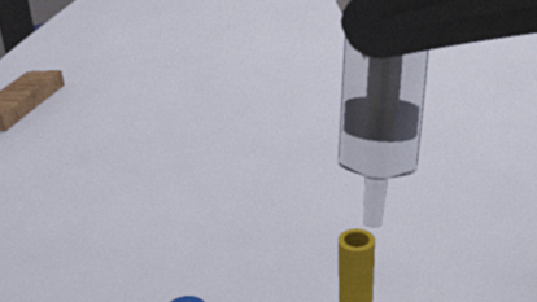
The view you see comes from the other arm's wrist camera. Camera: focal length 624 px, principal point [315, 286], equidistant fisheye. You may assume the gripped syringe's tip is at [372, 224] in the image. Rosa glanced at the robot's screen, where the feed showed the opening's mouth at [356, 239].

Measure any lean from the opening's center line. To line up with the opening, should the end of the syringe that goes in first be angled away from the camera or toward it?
away
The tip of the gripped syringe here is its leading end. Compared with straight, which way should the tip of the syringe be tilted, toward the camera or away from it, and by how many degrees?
Away from the camera, 11.0°
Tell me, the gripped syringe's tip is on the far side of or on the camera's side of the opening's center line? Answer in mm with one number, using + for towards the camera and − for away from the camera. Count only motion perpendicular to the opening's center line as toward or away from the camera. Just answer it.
6.7
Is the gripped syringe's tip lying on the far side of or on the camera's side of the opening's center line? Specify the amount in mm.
camera's side, 6.7 mm
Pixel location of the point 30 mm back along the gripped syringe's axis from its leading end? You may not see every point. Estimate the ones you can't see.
[382, 98]
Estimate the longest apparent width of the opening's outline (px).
26 px
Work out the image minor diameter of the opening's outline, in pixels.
16 px
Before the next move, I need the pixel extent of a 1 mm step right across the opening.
4.0
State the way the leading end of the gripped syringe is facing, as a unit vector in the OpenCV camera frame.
[-0.04, 0.86, 0.50]
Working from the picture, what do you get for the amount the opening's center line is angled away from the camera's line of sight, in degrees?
53.2°
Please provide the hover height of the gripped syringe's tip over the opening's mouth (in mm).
9.5 mm
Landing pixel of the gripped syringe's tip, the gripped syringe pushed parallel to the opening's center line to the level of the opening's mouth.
[371, 256]
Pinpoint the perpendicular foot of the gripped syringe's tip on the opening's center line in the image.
[357, 208]
